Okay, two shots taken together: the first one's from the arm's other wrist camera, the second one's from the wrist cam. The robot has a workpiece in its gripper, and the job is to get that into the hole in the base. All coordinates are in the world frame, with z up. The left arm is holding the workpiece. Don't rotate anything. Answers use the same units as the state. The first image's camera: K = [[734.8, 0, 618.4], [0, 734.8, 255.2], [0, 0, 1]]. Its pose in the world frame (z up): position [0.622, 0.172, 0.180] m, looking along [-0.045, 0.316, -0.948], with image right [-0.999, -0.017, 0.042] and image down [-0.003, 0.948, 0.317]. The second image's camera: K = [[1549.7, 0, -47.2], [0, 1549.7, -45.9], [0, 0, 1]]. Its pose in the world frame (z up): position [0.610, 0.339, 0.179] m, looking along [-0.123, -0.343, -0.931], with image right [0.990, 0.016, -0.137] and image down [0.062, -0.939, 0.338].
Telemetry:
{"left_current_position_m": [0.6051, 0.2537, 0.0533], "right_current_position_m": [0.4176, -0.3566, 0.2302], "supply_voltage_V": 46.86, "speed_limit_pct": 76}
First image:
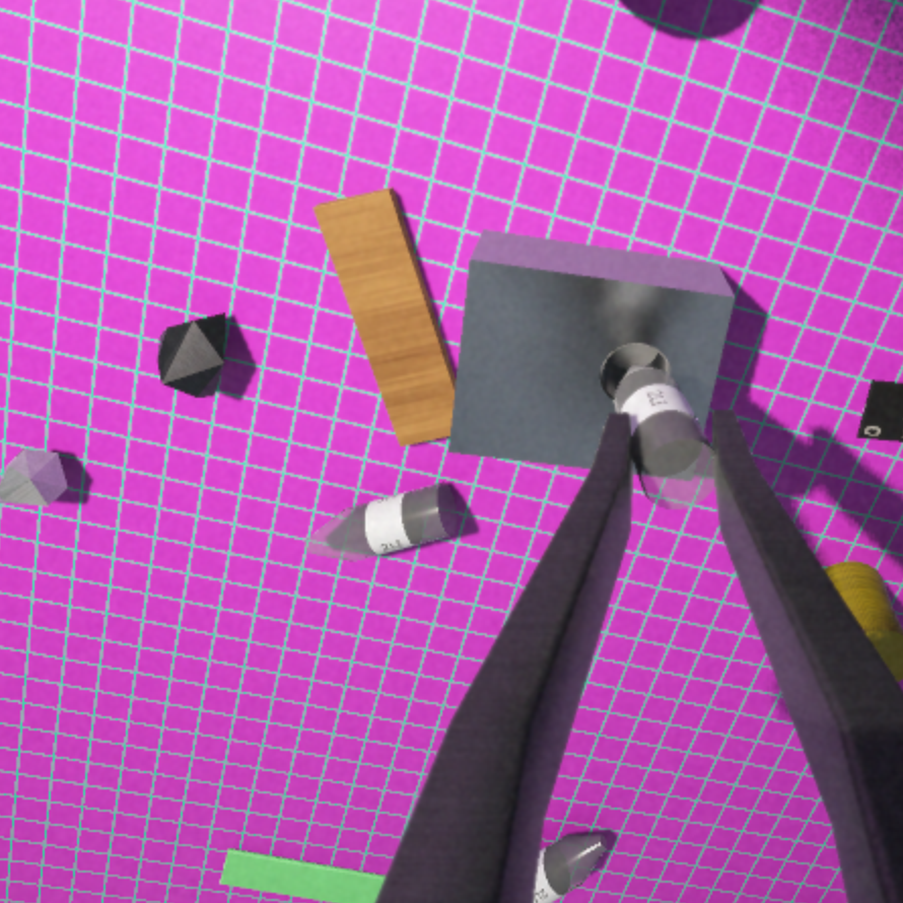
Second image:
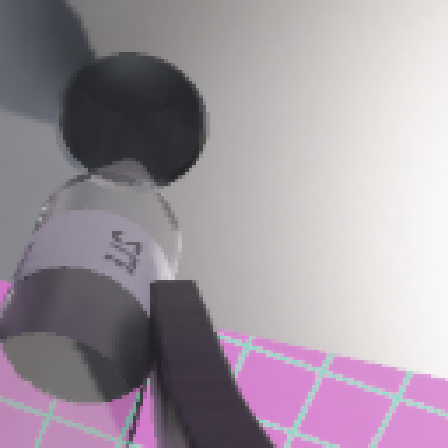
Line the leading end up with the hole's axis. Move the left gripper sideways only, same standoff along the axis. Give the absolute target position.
[0.6047, 0.2575, 0.0533]
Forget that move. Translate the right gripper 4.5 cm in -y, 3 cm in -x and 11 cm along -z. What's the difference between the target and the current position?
[-0.0300, -0.0450, -0.1100]
